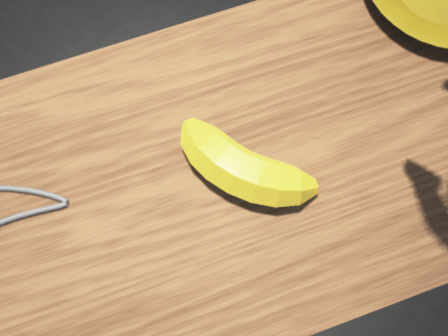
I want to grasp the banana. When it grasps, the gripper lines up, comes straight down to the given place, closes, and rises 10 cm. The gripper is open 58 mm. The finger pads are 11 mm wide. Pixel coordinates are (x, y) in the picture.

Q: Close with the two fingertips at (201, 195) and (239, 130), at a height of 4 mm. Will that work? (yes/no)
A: yes
